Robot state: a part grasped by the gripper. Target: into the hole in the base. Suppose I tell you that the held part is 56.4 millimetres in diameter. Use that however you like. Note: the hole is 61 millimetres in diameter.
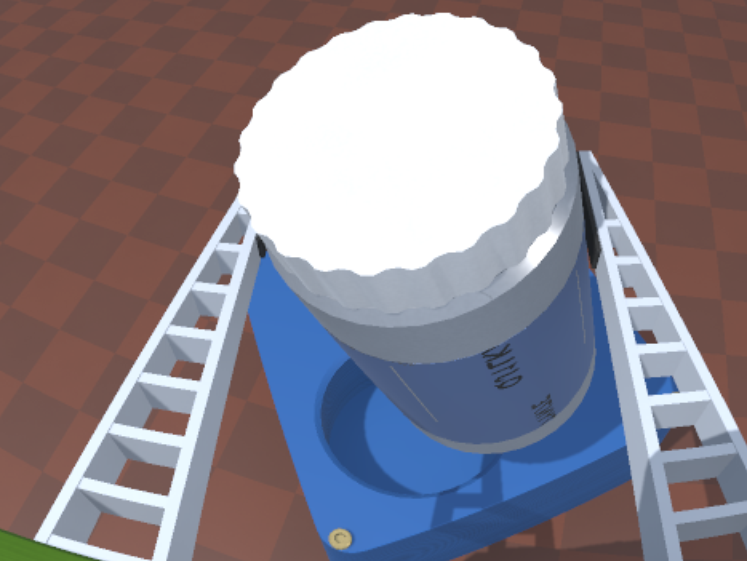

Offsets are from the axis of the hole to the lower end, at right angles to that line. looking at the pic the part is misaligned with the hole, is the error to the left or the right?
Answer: to the right

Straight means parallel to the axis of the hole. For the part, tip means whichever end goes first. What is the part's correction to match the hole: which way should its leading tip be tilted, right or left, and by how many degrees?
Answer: Left, 14 degrees

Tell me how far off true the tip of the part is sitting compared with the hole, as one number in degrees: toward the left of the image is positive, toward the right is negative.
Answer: -14°

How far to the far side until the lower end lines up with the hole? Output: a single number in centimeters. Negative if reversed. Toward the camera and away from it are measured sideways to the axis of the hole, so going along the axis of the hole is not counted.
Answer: 0.4

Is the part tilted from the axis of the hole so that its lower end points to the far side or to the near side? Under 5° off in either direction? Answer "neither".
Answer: far side

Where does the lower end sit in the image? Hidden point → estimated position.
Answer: (492, 357)

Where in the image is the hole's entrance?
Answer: (414, 408)

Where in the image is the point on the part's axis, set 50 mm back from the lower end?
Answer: (455, 275)

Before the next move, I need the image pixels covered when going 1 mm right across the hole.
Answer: 3.1

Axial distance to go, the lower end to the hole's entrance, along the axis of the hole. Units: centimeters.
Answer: 4.2 cm

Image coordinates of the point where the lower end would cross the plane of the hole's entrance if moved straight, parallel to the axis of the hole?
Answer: (480, 423)

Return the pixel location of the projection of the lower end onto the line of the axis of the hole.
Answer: (414, 340)
